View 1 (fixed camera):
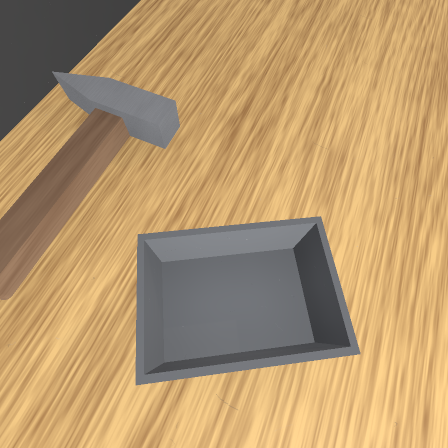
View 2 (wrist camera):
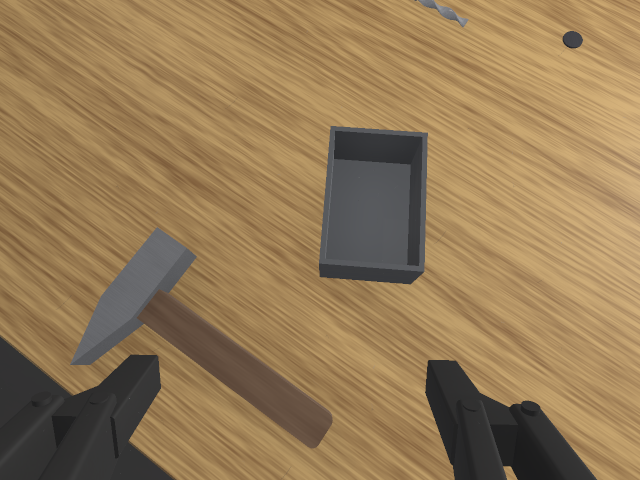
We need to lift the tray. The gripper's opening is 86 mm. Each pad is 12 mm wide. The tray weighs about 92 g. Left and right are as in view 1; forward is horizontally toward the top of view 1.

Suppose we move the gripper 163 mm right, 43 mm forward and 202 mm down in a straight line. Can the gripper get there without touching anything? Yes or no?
Yes
